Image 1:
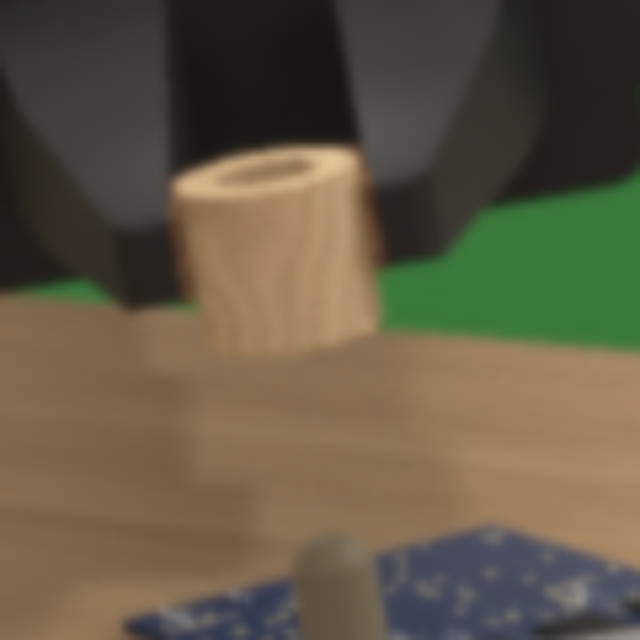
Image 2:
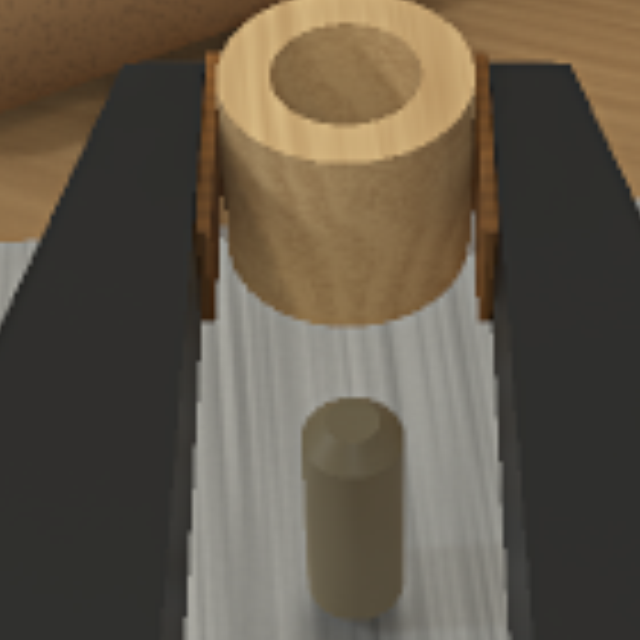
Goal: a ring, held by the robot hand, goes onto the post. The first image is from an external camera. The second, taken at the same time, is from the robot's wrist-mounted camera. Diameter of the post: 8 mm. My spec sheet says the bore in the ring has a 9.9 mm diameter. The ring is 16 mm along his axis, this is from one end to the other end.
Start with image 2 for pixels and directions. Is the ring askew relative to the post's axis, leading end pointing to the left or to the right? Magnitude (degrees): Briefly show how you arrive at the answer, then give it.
Leading end at (348, 240)
10 mm back along its center line: (346, 135)
If it were straight, that would be at (346, 135)
The difference has a component of 0.3 px to the right
At about 15.03 px/mm, that's 0.3 / 15.03 = 0.0 mm
Its tail end leans asin(0.0 / 10) = 0° that way
Answer: 0 degrees
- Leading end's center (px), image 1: (292, 331)
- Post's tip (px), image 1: (327, 540)
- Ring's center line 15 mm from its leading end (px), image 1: (266, 177)
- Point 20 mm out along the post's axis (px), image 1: (294, 338)
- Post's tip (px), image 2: (352, 421)
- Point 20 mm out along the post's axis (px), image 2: (348, 238)
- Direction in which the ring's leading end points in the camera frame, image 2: [0.01, 0.72, 0.70]
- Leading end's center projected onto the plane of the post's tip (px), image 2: (352, 427)
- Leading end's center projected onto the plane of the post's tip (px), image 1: (327, 538)
